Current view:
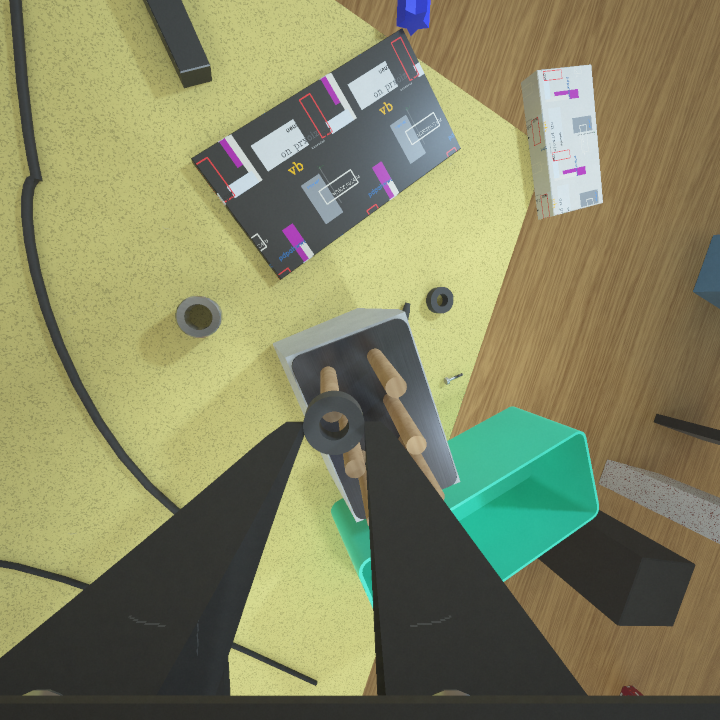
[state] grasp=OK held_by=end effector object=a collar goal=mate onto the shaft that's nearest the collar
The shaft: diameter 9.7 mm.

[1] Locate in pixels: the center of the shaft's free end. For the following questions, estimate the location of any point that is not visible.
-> [331, 412]

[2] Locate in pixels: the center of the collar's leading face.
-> [334, 418]

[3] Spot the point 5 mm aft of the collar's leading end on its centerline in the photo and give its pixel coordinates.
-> [334, 422]

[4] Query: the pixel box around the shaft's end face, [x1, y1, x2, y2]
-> [320, 401, 342, 422]

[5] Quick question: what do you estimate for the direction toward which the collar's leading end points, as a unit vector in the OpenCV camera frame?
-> [-0.07, -0.16, 0.99]

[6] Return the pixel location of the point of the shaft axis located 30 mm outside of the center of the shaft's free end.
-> [335, 444]

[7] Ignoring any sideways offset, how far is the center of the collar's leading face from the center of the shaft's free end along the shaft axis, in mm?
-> 7.5 mm

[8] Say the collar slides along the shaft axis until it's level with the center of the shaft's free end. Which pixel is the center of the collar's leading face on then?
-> [333, 411]

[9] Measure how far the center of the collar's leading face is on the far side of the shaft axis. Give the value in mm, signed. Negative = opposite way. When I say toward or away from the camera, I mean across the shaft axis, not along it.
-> -0.2

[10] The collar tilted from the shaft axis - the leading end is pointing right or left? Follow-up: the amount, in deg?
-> Right, 2°

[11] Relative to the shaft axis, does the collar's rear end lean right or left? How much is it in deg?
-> Left, 2°

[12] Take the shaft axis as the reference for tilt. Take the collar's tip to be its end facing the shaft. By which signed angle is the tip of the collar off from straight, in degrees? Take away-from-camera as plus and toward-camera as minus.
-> +4°

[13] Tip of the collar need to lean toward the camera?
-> Yes

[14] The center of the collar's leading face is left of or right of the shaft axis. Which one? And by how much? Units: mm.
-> Right, 0.6 mm

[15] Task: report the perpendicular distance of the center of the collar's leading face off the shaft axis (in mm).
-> 0.7 mm
